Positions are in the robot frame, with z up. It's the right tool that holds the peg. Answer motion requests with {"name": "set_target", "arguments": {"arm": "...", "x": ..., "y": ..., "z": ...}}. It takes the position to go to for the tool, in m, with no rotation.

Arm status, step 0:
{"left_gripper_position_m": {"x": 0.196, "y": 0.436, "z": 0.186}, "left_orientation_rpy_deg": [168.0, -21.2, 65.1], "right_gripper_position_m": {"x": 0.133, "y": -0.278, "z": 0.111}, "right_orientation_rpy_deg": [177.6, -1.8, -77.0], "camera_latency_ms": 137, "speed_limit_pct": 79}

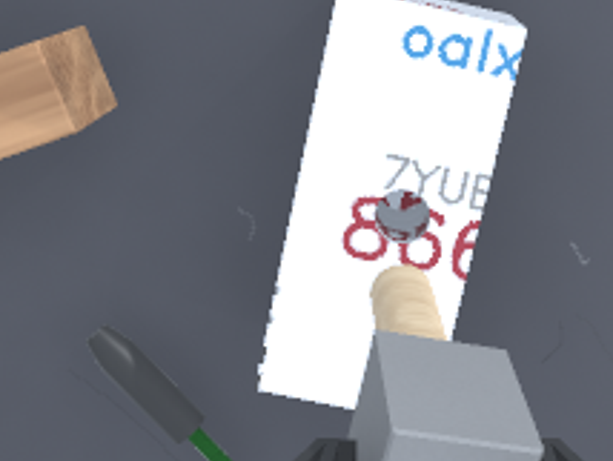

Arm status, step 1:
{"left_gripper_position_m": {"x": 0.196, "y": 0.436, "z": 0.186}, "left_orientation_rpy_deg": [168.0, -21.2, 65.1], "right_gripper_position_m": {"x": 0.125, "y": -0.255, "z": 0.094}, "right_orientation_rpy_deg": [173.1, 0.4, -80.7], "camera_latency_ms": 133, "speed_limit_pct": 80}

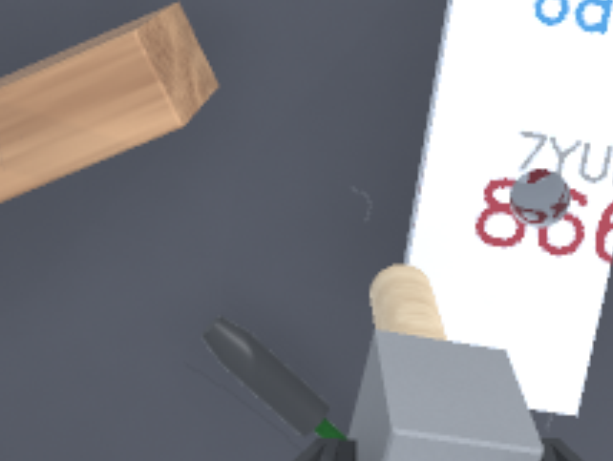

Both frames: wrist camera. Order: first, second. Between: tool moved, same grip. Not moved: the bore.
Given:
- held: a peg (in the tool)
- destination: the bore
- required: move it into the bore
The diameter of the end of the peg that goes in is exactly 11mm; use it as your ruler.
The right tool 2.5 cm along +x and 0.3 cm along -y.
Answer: {"name": "set_target", "arguments": {"arm": "right", "x": 0.150, "y": -0.258, "z": 0.094}}
